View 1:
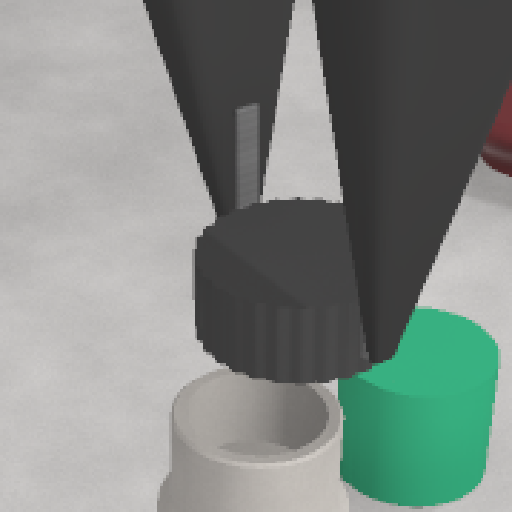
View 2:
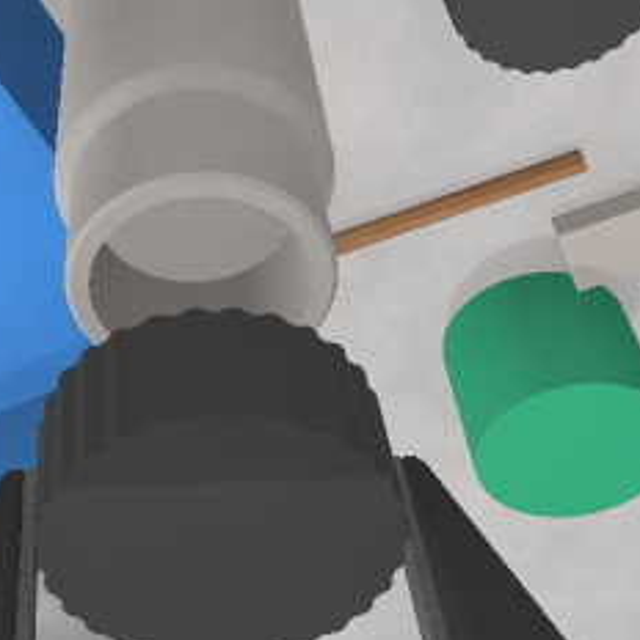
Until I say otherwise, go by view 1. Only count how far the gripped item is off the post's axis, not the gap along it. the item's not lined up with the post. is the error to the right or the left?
to the right
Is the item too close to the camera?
No.
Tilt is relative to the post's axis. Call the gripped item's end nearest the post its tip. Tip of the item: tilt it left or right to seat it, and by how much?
Left by 2°
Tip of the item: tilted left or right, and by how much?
Right by 2°
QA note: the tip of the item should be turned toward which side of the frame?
Left
